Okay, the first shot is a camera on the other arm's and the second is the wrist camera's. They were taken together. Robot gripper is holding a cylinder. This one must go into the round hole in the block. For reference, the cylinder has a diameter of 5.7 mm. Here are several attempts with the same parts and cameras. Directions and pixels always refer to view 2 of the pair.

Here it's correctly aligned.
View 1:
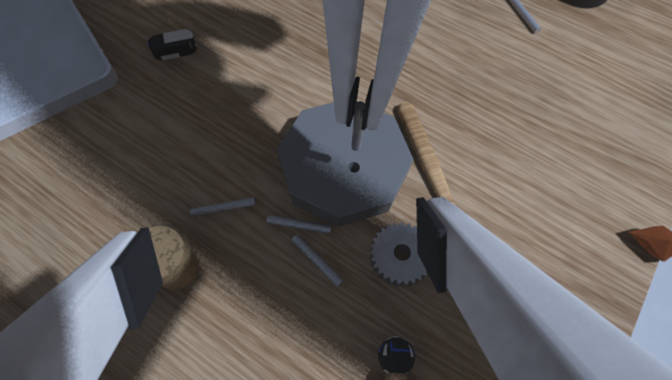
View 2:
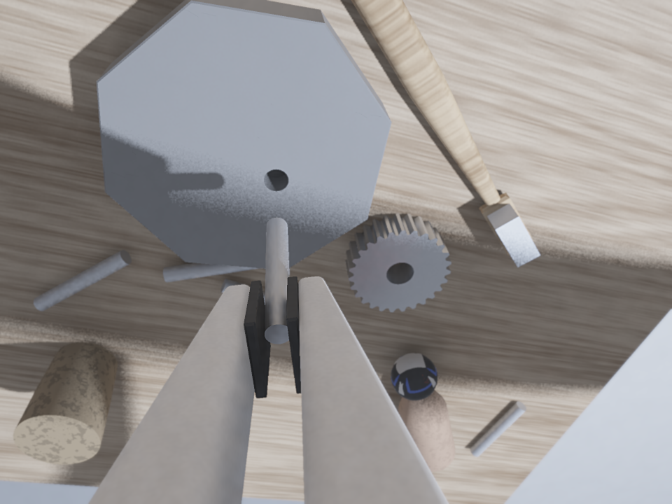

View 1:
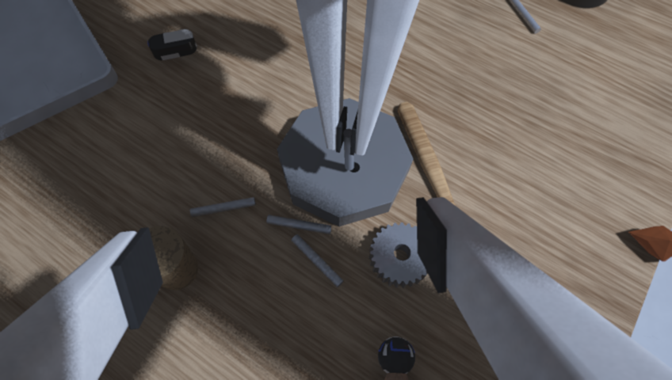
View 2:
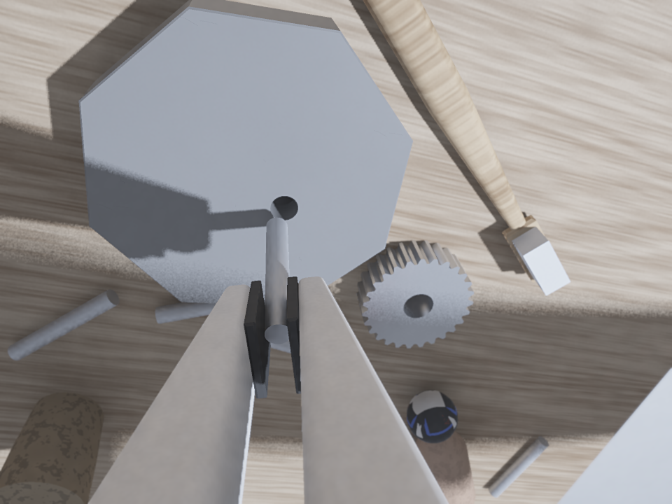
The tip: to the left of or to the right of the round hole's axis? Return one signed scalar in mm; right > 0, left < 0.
-2.5
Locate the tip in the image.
(276, 226)
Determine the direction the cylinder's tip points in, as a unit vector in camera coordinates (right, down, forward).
[-0.10, -0.58, 0.81]

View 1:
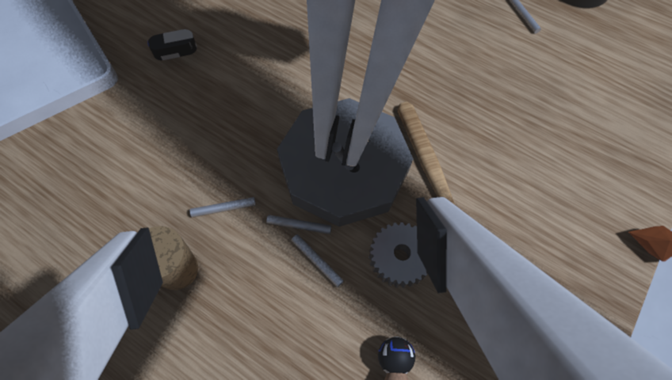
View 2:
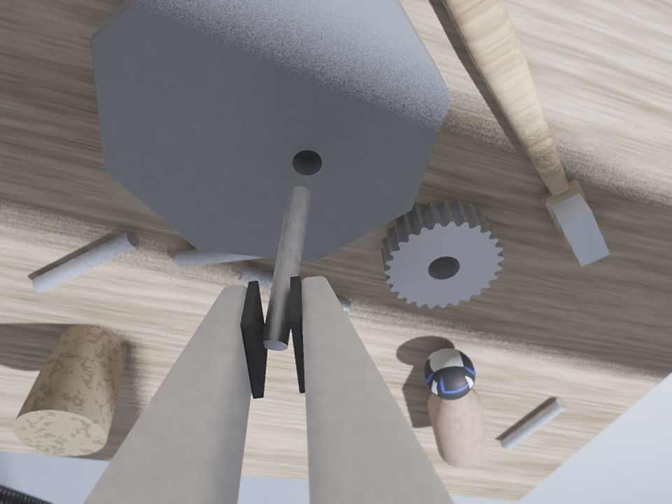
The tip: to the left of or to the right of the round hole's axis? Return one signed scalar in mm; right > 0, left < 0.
-1.9
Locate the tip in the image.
(299, 193)
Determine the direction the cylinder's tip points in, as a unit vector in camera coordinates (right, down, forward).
[0.09, -0.84, 0.53]

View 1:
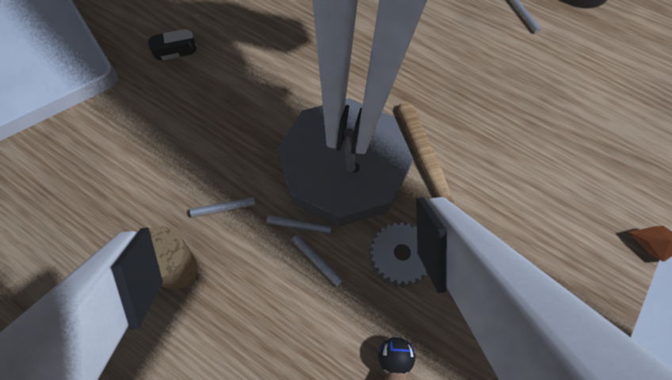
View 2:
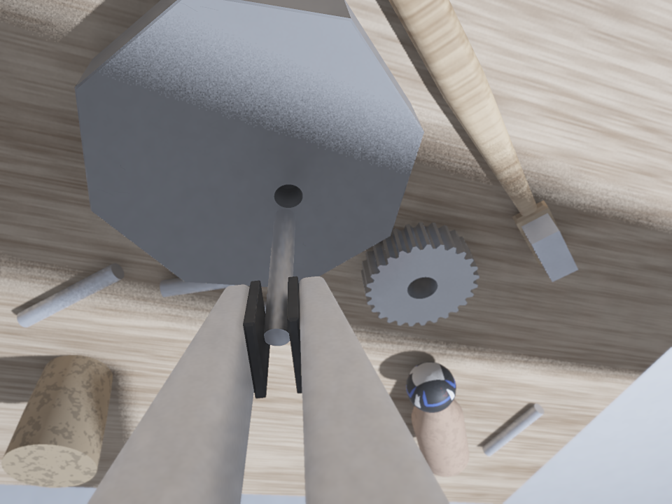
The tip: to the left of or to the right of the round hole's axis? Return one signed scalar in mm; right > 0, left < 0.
-1.2
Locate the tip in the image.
(285, 217)
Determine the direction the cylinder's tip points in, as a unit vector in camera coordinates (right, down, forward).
[-0.03, -0.66, 0.75]

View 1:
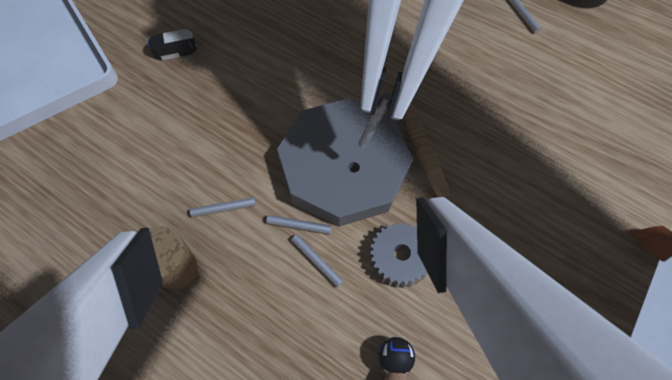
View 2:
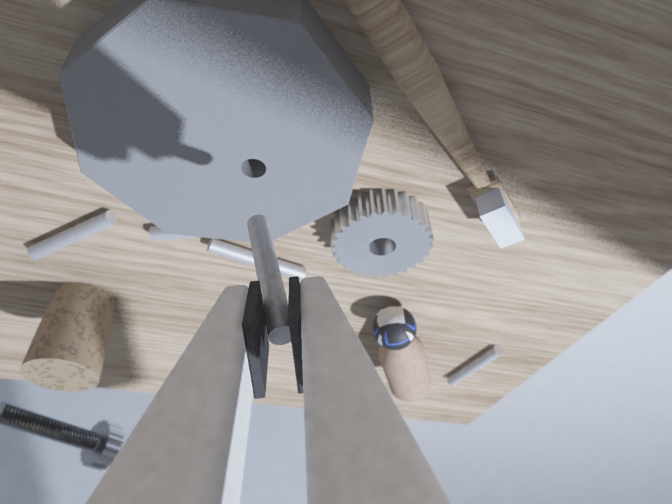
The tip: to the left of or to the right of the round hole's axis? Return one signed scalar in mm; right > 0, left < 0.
2.6
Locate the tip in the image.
(257, 223)
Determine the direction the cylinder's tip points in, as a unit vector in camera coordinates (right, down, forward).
[-0.23, -0.61, 0.76]
